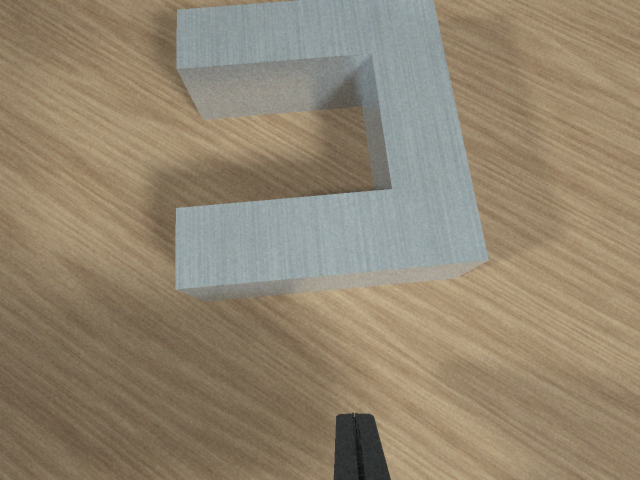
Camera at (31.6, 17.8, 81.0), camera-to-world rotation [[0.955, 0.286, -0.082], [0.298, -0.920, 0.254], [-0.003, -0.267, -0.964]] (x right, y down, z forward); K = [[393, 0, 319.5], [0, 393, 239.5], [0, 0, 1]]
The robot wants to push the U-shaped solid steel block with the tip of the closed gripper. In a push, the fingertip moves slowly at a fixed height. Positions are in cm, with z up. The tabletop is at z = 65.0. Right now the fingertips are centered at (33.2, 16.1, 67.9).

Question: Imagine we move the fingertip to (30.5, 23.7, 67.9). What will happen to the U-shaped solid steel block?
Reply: It slides along with almost no turn.

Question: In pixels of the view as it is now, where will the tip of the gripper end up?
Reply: (340, 177)

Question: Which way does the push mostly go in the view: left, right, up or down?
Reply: up

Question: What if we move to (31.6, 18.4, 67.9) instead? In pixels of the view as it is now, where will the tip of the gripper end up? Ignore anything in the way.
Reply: (327, 329)
